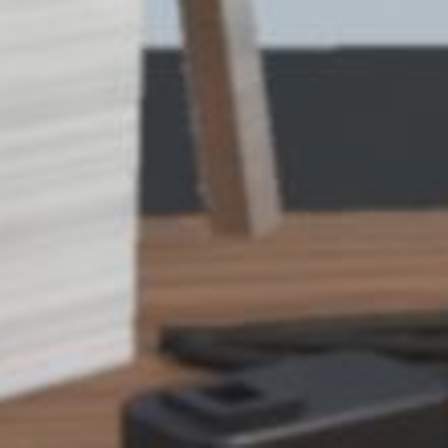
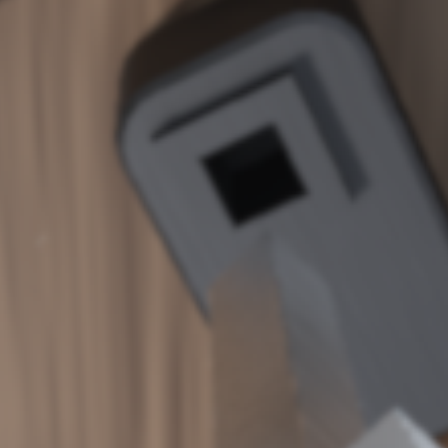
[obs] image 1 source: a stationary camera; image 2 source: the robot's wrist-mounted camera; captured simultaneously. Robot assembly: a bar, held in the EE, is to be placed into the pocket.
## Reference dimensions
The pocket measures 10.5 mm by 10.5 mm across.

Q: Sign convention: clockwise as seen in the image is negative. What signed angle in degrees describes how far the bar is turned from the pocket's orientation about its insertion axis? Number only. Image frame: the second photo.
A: 19
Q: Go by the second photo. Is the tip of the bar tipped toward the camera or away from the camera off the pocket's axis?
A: away
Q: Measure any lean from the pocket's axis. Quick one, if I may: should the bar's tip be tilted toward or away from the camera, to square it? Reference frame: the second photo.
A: Toward
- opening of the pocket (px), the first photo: (231, 393)
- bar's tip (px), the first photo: (245, 229)
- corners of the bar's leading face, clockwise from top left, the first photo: (207, 236), (237, 219), (283, 222), (253, 239)
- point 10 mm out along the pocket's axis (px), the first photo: (233, 341)
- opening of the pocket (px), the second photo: (254, 176)
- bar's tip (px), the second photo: (268, 289)
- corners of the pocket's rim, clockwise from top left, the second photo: (197, 158), (274, 121), (309, 194), (234, 229)
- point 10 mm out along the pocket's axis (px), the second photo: (256, 206)
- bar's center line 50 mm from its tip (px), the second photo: (288, 428)
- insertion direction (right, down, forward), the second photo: [0.00, -0.55, 0.84]
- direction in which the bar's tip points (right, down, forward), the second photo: [0.00, -0.40, 0.92]
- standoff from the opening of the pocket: 31 mm
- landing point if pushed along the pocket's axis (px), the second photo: (259, 188)
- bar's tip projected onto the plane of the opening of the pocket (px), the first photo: (239, 392)
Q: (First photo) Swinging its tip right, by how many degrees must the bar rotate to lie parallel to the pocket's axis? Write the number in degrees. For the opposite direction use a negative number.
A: -9
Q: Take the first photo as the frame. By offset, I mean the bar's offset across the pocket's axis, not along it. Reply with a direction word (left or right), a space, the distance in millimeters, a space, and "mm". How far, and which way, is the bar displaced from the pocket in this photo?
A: right 1 mm
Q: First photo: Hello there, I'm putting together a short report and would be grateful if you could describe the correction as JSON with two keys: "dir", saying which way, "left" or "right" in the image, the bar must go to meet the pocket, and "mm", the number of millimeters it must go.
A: {"dir": "left", "mm": 1}
